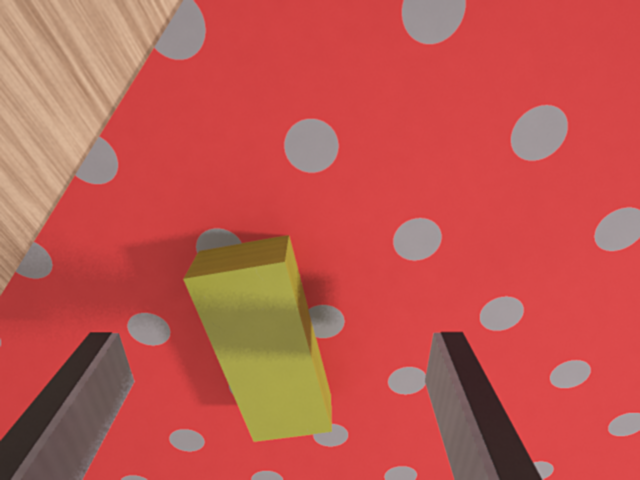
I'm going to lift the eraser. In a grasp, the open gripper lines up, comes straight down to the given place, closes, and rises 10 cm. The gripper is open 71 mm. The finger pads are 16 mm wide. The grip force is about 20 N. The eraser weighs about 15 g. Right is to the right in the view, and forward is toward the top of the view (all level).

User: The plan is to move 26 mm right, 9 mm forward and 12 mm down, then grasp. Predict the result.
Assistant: A finger hits the eraser on the way in.

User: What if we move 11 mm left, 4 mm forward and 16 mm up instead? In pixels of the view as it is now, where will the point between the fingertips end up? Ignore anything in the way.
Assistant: (213, 401)

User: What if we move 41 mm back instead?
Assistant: (285, 463)

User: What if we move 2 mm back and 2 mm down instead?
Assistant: (279, 356)
